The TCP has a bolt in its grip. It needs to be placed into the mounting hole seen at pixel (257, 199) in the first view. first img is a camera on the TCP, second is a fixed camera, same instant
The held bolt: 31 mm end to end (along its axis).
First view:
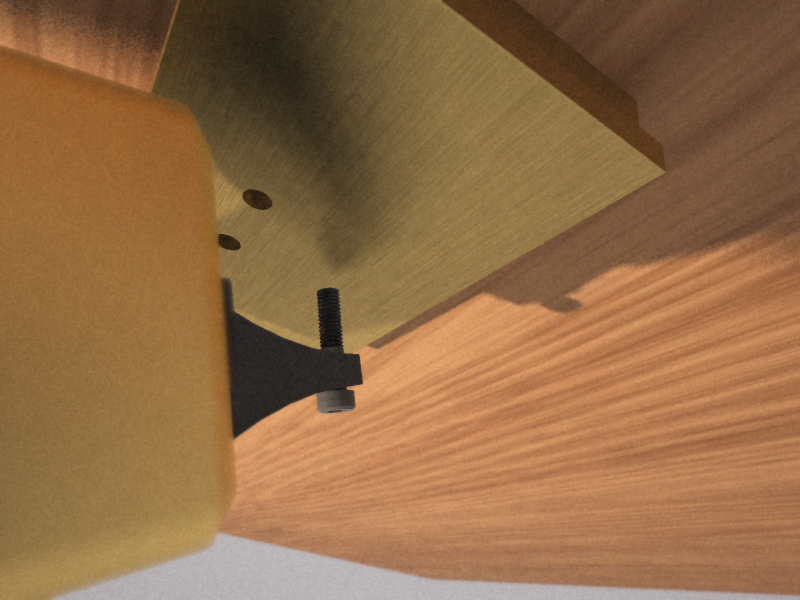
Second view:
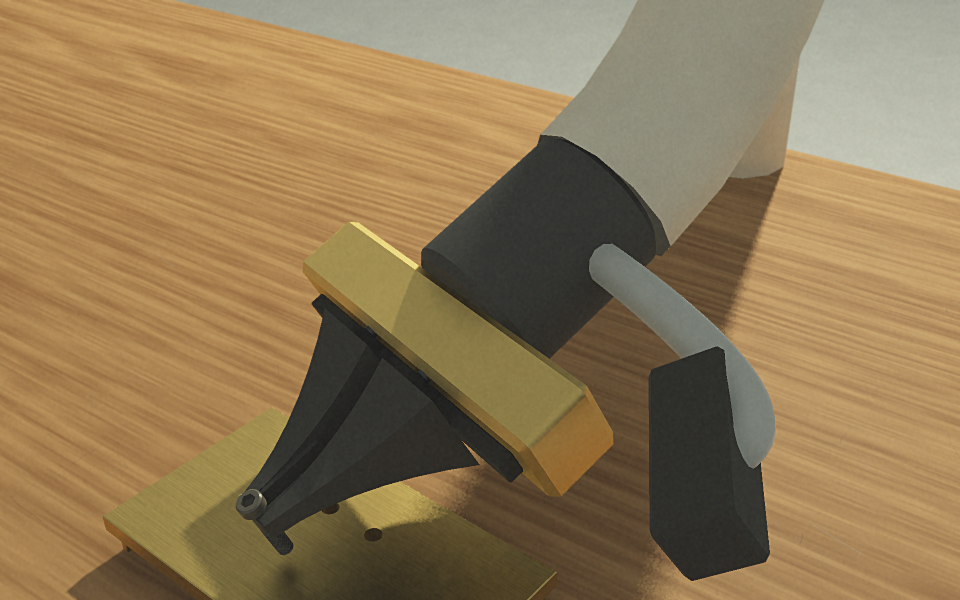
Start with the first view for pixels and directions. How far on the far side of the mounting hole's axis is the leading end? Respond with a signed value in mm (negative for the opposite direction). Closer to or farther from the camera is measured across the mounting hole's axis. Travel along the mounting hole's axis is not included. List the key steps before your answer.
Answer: The first view: leading end at [327, 291], mounting hole at [257, 199]
The second view: leading end at [285, 548], mounting hole at [373, 534]
Let g be the gap along the axis, d the offset away from the first view's camera, and s the offset to the right in the first view
s ≈ 21.9 mm
In the first view it looks 15.1 mm out along the axis: 0.81 g + 0.58 d - 0.06 s = 15.1
In the second view it looks -30.2 mm across the axis (right is positive): -0.83 d - 0.56 s = -30.2
Solving: g = 4.8 mm, d = 21.6 mm
Final answer: 21.6

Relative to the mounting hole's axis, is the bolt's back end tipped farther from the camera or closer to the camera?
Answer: farther
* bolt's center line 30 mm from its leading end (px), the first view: [336, 408]
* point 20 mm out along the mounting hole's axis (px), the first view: [229, 275]
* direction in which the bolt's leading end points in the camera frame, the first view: [-0.11, -0.95, 0.29]
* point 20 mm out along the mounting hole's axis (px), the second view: [369, 492]
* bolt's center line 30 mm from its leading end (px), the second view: [248, 501]
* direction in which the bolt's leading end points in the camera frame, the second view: [0.28, 0.66, 0.69]
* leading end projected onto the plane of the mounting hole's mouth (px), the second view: [287, 557]
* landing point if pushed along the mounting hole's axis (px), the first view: [331, 275]
